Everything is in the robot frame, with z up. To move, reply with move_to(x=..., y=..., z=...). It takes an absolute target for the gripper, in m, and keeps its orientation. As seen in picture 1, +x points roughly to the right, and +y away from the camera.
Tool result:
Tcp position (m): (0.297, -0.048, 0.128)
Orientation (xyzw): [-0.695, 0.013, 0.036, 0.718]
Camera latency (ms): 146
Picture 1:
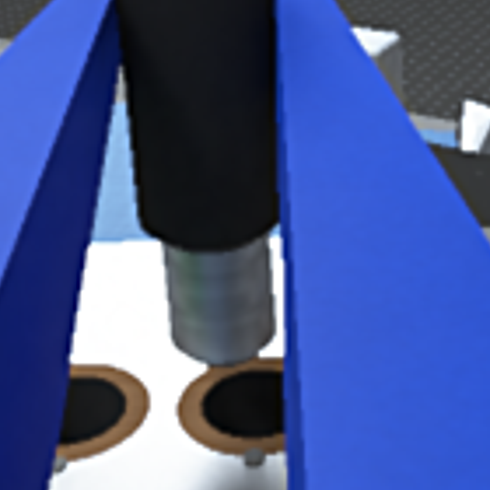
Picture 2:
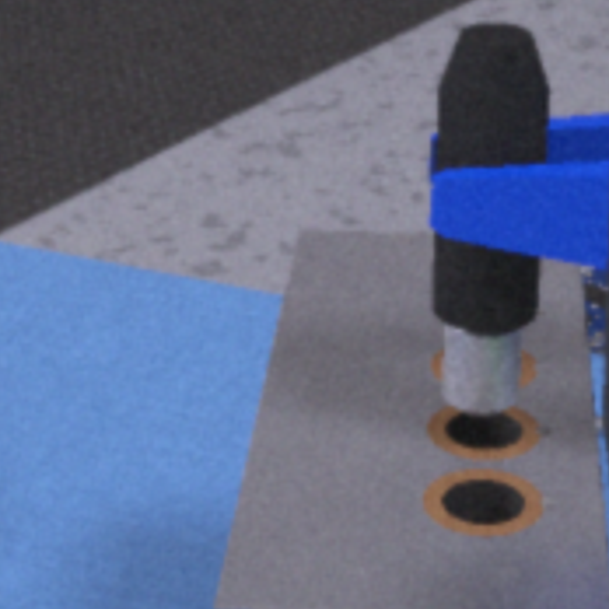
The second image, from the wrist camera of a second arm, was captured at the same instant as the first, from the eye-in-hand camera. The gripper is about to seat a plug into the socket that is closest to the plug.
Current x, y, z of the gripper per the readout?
(0.297, -0.048, 0.128)
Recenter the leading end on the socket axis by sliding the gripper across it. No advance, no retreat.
move_to(x=0.300, y=-0.049, z=0.128)
